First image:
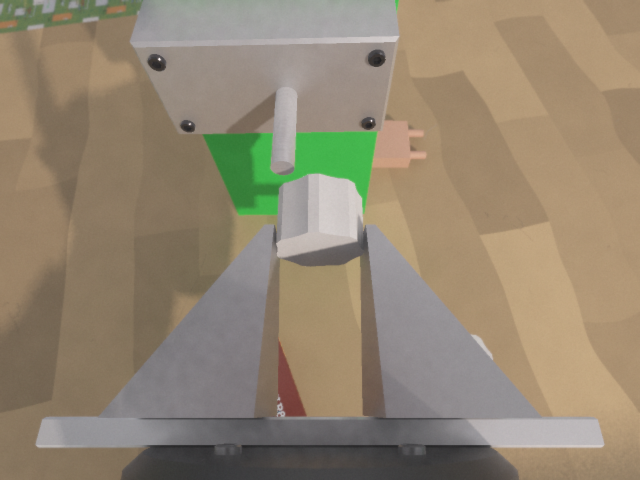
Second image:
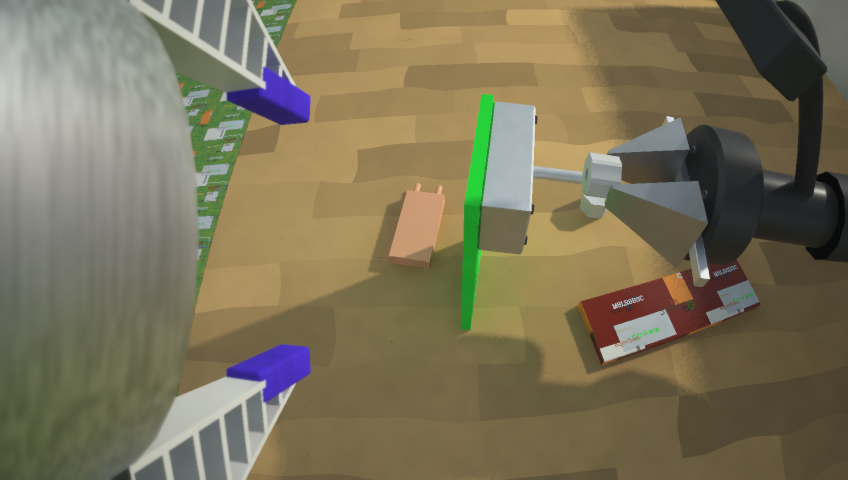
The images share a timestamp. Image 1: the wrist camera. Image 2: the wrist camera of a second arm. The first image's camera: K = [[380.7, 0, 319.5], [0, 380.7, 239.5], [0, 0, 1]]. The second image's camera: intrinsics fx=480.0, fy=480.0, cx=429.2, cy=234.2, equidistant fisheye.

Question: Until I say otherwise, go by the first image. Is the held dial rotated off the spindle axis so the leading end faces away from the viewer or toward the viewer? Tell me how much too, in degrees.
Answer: 1° toward
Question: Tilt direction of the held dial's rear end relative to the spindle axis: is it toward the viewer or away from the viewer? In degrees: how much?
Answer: 1° away
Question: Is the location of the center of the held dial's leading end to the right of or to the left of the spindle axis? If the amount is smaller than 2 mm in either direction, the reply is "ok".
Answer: right
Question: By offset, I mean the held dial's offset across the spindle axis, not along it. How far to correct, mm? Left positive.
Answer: 10.7 mm
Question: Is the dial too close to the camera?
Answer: No.
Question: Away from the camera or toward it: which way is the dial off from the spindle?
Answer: away
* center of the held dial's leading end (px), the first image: [319, 197]
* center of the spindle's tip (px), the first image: [282, 168]
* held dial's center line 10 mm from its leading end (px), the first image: [319, 227]
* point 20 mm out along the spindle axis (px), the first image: [278, 232]
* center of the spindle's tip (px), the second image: [581, 178]
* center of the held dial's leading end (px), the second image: [586, 174]
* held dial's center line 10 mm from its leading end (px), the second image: [603, 176]
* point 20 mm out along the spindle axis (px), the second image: [617, 182]
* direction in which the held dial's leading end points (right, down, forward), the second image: [-0.99, -0.12, 0.11]
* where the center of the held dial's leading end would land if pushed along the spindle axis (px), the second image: [578, 173]
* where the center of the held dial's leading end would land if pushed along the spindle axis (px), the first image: [319, 182]
